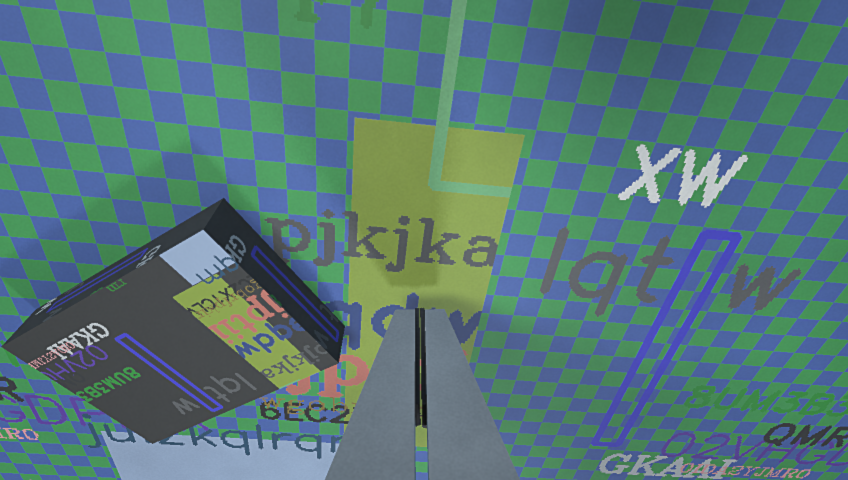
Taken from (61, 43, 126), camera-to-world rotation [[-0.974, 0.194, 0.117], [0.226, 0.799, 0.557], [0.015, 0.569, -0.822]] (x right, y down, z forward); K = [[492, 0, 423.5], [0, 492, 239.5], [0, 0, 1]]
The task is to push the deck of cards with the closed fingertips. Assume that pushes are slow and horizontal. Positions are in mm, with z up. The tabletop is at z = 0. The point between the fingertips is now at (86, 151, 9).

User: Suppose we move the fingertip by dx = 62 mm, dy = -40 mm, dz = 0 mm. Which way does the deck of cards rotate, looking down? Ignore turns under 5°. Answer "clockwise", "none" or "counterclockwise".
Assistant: counterclockwise

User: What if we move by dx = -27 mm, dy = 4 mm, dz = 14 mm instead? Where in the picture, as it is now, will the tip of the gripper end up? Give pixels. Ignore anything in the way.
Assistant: (513, 344)
